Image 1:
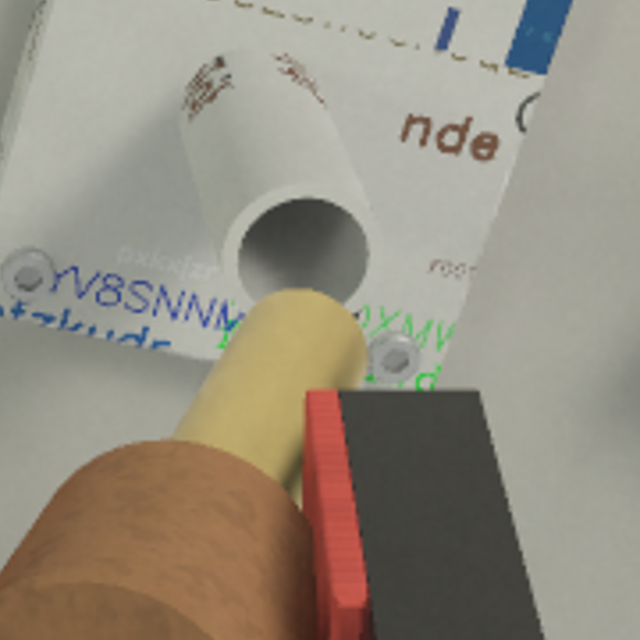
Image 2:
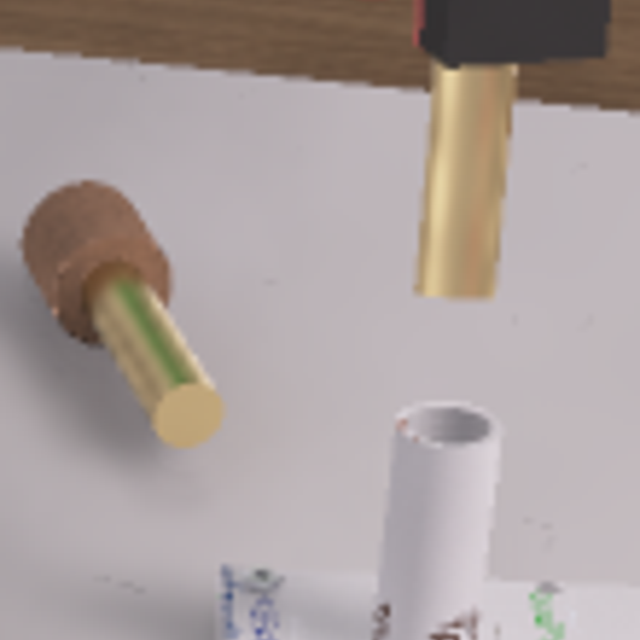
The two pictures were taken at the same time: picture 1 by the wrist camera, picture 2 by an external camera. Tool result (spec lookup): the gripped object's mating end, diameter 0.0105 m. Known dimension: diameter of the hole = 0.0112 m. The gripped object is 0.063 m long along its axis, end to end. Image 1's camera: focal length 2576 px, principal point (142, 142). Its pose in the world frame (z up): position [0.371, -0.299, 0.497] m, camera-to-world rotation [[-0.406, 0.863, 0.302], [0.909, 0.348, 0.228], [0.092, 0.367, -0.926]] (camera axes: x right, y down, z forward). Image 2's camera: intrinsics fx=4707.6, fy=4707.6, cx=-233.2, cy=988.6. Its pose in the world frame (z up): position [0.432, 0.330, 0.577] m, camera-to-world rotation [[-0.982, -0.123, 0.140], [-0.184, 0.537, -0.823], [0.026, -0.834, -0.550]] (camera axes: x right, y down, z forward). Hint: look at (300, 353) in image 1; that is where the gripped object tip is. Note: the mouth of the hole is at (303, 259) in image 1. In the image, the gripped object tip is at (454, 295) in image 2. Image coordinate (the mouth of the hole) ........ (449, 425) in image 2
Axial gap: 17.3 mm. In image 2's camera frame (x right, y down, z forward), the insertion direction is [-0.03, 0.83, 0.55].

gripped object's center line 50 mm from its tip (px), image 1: (154, 630)
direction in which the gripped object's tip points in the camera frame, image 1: [0.23, -0.25, 0.94]
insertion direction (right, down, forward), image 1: [-0.09, -0.37, 0.93]
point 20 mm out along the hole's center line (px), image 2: (465, 285)
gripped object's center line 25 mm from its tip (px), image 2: (472, 99)
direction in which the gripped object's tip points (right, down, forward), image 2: [-0.06, 0.97, 0.24]
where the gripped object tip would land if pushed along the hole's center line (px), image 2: (440, 415)
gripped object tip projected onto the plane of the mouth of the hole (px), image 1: (270, 262)
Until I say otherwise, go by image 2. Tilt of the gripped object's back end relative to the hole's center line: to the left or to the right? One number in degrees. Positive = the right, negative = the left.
-1.4
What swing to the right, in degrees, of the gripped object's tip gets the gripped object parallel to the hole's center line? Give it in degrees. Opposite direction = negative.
-1.4
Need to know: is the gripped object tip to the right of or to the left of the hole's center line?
left
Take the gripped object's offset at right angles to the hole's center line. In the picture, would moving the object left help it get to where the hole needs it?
No
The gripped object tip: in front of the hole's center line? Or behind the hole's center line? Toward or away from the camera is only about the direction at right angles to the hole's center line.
behind
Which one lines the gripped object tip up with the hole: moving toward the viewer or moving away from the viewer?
toward
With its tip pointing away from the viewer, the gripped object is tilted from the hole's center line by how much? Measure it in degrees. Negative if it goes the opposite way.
-19.8
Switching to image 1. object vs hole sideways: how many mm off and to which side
2.7 mm, left
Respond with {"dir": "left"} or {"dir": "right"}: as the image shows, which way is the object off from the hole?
{"dir": "left"}
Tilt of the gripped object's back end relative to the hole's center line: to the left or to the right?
left
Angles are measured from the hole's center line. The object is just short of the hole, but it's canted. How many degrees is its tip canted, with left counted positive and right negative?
-15.6°
